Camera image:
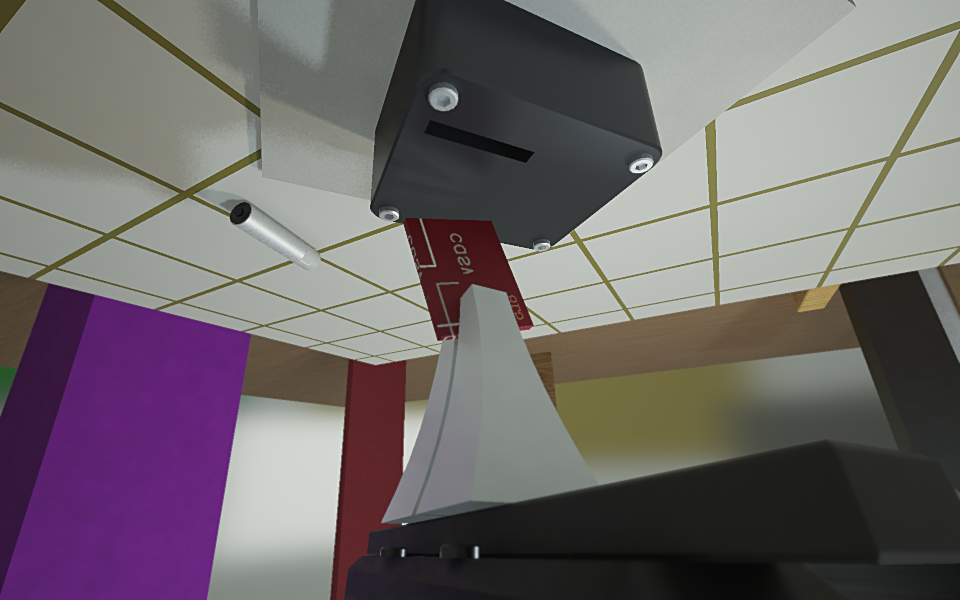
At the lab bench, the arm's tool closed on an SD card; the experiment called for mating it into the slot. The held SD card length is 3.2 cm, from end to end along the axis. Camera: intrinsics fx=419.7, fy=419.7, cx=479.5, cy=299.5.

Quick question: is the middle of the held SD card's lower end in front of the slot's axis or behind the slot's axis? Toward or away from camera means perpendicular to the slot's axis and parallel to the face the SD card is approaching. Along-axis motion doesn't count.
Behind
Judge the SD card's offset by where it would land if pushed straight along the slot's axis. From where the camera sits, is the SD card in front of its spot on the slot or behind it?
behind
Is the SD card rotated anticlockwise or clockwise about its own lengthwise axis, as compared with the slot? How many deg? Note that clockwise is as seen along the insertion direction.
Clockwise, 1 degree
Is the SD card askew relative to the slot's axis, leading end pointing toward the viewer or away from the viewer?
Away
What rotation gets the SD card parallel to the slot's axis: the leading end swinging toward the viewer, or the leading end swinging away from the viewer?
Toward
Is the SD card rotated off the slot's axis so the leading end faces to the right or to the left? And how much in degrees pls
Left, 16 degrees
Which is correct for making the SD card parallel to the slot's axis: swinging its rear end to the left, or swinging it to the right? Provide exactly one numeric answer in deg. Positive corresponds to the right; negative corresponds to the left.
-16
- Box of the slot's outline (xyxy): [424, 119, 534, 163]
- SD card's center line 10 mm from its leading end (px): [460, 253]
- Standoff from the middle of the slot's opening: 10.8 mm
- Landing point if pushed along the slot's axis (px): [448, 186]
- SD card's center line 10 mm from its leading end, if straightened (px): [449, 256]
